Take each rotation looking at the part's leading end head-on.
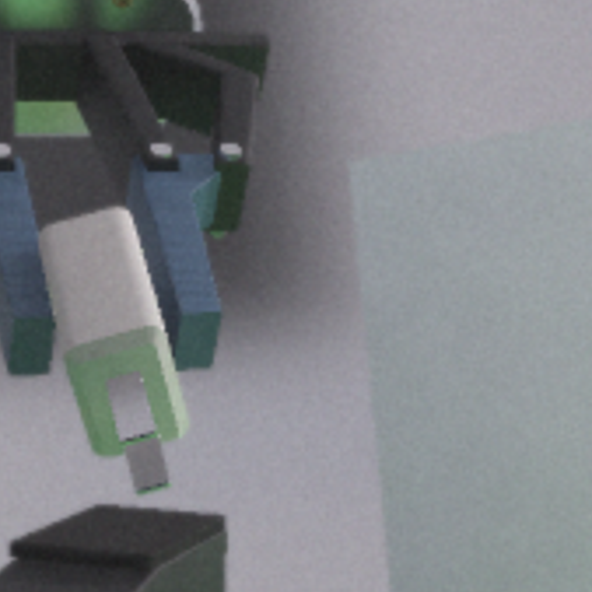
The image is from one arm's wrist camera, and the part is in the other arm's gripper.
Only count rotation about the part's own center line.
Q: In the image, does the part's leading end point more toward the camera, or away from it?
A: toward
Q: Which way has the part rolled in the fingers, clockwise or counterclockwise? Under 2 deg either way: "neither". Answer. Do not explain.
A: counterclockwise
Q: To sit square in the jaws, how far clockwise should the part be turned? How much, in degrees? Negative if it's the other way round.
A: 18
